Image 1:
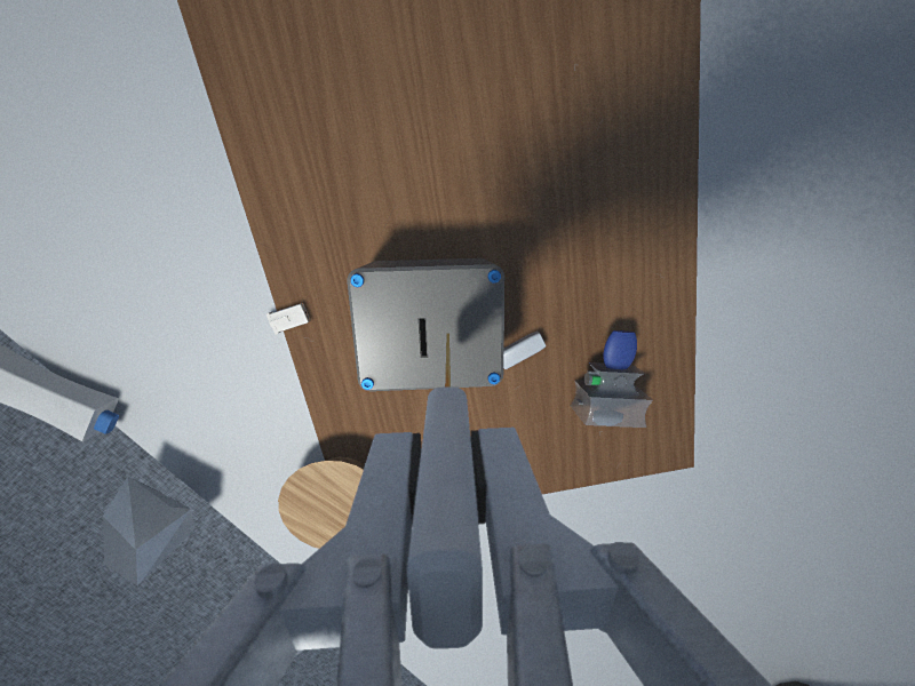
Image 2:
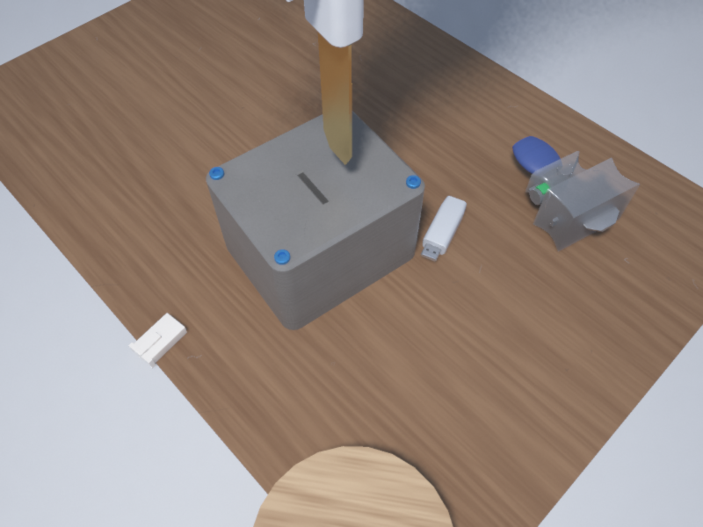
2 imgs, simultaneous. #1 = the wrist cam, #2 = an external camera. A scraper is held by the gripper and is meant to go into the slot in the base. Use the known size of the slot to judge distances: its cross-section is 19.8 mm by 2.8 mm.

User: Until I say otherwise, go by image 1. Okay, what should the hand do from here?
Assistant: Tilt the scraper's tail end 2.8° to the near side, pivoting on its tip. Move the scraper 0.012 m left. Then slide it straight in.
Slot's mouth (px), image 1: [423, 338]
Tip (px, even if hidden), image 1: [448, 346]
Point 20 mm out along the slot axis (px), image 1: [421, 349]
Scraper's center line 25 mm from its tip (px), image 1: [448, 366]
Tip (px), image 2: [338, 156]
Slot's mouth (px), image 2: [313, 186]
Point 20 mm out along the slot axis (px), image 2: [310, 154]
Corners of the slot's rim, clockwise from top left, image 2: [297, 174], [303, 171], [328, 200], [323, 203]
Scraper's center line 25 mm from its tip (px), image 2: [336, 113]
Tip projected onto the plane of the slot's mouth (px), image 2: [338, 175]
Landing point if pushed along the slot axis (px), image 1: [447, 339]
